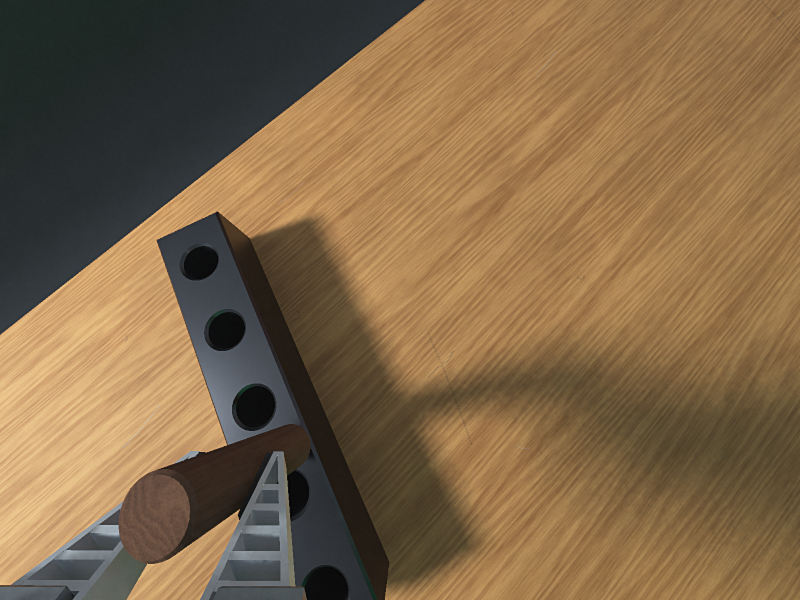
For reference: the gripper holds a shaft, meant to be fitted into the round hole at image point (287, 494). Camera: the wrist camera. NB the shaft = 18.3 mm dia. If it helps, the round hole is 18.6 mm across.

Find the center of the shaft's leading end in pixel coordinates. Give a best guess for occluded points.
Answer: [290, 446]

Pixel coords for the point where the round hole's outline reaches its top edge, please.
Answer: [289, 471]

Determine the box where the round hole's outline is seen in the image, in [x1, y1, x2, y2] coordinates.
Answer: [266, 471, 308, 518]

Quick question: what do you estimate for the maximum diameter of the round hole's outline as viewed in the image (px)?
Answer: 48 px

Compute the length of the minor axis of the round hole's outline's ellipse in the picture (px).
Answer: 41 px

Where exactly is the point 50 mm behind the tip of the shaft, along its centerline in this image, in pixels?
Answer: [211, 487]

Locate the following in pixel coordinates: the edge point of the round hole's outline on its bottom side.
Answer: [285, 518]

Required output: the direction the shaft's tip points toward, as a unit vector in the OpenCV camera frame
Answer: [0.09, 0.24, 0.97]

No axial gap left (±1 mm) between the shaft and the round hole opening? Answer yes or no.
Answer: no

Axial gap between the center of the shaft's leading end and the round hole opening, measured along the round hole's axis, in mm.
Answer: 6.3 mm

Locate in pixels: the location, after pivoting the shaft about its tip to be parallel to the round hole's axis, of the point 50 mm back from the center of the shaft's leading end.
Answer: [220, 487]

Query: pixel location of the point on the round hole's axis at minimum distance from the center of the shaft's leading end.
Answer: [281, 500]

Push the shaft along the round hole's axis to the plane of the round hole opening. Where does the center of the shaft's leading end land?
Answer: [296, 443]

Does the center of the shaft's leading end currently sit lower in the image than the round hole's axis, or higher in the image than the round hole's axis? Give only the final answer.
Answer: higher

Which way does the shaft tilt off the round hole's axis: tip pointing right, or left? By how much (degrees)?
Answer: right, 3 degrees

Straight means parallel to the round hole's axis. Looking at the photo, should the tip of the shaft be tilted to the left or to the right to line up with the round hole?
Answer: To the left.

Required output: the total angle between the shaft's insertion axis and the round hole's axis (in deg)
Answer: 3 degrees
